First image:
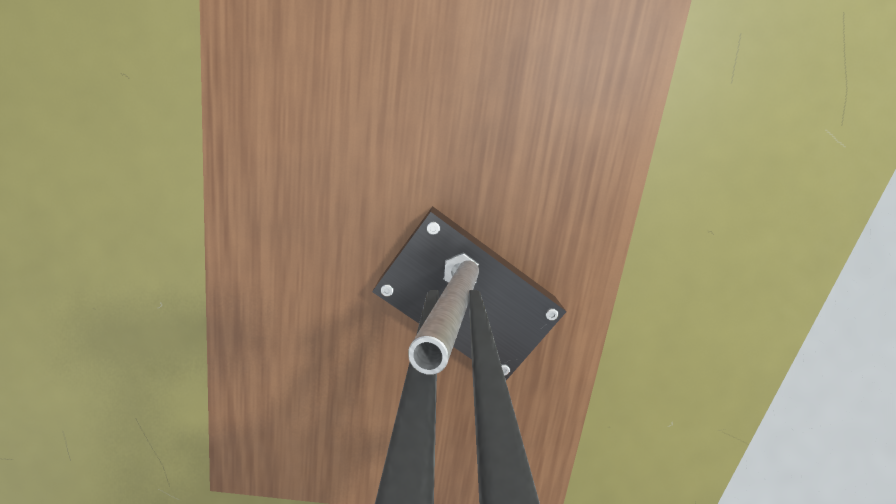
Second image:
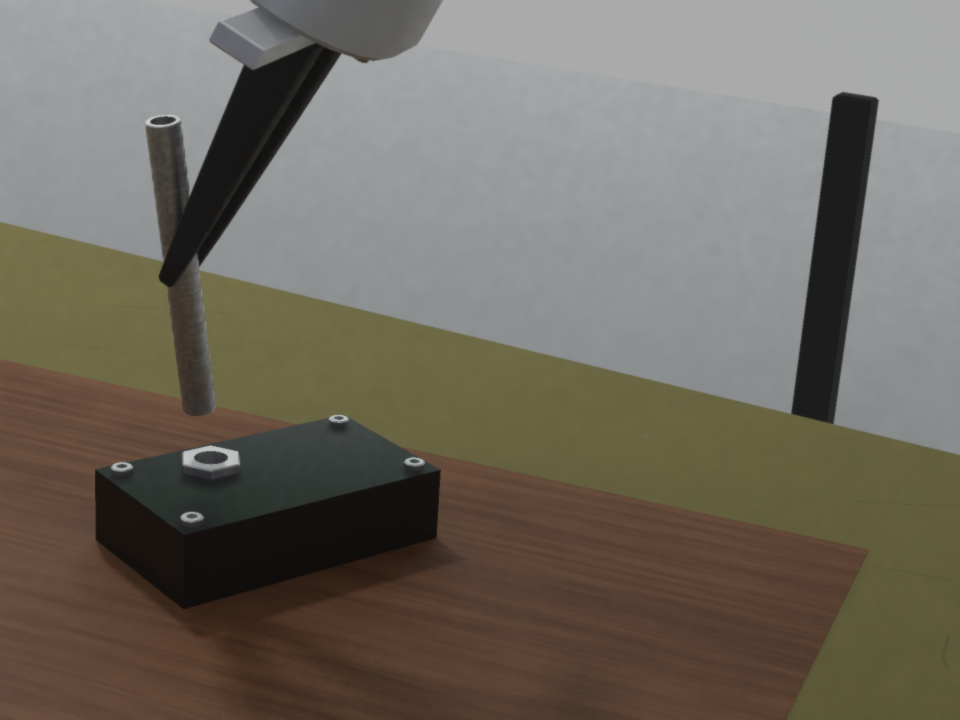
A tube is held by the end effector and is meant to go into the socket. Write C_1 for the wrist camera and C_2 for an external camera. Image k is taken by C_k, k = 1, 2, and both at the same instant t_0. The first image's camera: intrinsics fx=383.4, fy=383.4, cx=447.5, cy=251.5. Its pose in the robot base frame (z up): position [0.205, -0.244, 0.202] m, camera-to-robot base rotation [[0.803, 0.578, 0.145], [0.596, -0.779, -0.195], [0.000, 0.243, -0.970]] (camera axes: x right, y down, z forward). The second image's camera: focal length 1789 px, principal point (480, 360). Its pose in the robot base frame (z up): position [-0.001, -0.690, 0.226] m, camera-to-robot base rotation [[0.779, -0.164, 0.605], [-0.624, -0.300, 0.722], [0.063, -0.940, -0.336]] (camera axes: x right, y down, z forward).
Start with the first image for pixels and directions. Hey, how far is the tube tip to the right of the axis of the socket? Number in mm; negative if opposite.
3.5
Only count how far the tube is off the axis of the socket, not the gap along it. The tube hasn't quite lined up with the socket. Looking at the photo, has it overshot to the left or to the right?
It has overshot to the right.
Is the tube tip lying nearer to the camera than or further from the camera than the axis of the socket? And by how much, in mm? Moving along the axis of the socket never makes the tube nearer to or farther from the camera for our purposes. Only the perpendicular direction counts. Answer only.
4.4 mm nearer
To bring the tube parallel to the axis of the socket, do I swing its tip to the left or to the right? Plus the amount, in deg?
9 degrees left
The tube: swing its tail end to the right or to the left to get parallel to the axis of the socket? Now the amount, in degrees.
9 degrees right
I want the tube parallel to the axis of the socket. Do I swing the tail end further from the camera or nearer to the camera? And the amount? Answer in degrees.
5 degrees further
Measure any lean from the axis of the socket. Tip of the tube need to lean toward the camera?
Yes
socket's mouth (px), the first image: (461, 272)
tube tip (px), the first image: (468, 270)
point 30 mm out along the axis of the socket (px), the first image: (463, 294)
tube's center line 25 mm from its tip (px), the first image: (461, 285)
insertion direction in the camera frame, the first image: [0.00, -0.24, 0.97]
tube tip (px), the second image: (199, 407)
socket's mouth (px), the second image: (211, 457)
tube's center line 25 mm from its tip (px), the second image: (189, 329)
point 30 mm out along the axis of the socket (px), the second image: (212, 358)
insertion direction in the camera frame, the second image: [-0.06, 0.94, 0.34]
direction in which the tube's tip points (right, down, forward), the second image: [0.04, 0.89, 0.46]
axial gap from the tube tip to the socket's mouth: 13.4 mm
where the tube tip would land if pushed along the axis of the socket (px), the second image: (198, 451)
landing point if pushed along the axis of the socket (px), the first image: (467, 262)
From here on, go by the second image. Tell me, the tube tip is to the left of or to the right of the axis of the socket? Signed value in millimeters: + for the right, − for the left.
-3.4
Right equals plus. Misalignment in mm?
-3.4 mm
